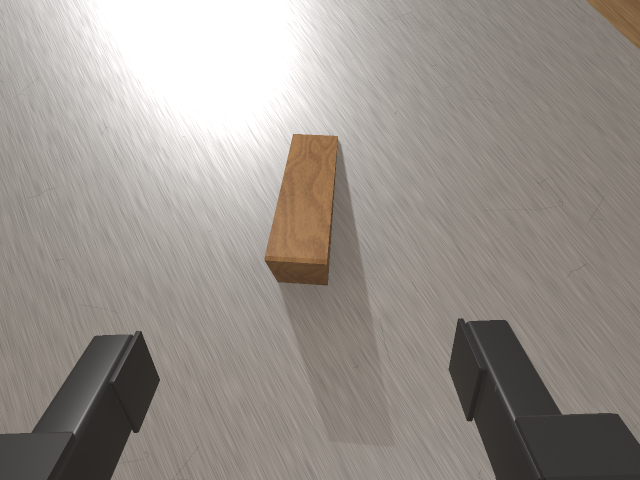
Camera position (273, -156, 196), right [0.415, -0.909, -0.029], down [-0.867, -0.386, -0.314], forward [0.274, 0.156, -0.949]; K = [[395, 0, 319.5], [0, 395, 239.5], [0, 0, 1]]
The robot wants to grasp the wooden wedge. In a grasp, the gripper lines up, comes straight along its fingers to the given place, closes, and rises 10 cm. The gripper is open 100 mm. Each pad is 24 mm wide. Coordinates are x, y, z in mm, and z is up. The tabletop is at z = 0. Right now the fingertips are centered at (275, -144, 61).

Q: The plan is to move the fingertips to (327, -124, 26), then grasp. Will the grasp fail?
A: No.

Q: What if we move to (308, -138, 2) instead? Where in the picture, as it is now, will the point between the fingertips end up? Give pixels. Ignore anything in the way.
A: (328, 288)

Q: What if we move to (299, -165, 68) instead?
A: (390, 305)
